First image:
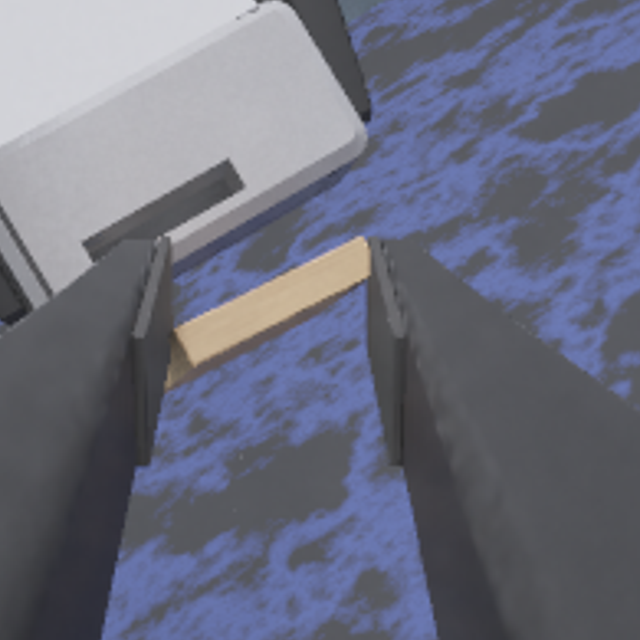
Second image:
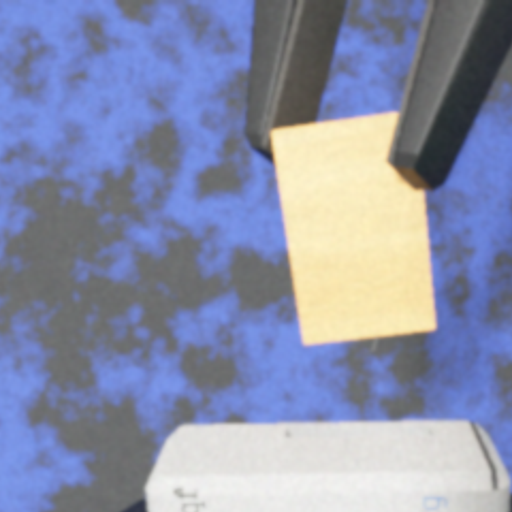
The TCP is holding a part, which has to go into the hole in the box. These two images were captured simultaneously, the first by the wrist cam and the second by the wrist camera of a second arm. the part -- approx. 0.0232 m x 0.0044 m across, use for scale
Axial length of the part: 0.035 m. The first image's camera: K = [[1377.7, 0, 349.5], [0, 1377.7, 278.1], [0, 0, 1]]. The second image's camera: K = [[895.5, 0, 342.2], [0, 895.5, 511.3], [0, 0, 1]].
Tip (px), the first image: (226, 343)
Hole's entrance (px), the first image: (164, 214)
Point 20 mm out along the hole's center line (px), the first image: (166, 187)
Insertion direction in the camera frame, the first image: [-0.14, 0.12, 0.98]
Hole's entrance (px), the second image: (358, 431)
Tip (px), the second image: (369, 334)
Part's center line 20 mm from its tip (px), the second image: (355, 218)
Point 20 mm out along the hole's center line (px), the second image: (357, 308)
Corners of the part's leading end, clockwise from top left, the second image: (306, 339), (434, 323), (435, 329), (304, 345)
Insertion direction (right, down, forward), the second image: [0.01, 0.91, 0.42]
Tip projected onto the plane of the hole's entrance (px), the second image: (369, 393)
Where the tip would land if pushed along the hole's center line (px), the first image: (222, 349)
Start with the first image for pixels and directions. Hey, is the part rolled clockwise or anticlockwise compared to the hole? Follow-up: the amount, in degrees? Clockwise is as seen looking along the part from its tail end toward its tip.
4° clockwise
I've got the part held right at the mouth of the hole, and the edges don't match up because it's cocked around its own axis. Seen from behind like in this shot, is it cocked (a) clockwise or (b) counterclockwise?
a
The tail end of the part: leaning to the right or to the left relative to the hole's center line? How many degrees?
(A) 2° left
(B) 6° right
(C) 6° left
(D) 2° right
B
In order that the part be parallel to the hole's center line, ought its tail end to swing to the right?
No
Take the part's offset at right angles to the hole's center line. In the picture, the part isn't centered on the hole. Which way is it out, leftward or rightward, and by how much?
Rightward, 8.2 mm
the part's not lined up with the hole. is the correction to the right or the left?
to the left
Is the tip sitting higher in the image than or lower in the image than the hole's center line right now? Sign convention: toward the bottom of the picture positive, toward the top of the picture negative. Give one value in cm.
+1.88
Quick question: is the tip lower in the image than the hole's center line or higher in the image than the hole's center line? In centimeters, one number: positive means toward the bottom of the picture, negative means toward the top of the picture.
+1.88
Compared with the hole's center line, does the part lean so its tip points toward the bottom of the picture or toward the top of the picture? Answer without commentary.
Down
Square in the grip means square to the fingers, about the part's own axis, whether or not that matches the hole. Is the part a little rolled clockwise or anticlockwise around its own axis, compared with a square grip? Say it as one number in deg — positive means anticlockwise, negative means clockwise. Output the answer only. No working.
+28
